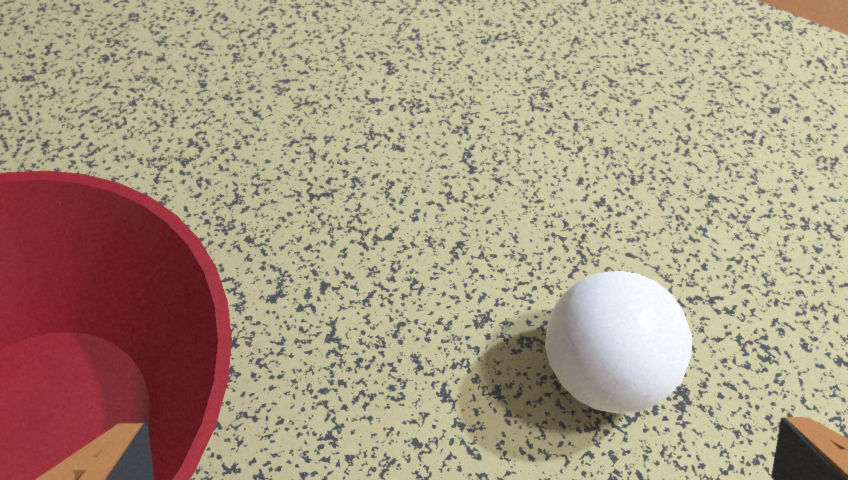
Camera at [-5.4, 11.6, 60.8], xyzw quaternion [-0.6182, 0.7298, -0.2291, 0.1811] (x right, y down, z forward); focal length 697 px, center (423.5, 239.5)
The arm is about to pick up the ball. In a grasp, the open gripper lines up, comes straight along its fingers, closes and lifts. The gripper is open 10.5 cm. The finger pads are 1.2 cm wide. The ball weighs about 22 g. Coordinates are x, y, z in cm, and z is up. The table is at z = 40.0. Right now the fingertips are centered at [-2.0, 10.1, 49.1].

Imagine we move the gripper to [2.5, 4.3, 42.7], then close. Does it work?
Yes

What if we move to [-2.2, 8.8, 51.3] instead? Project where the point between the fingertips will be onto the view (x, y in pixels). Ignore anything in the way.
[565, 401]
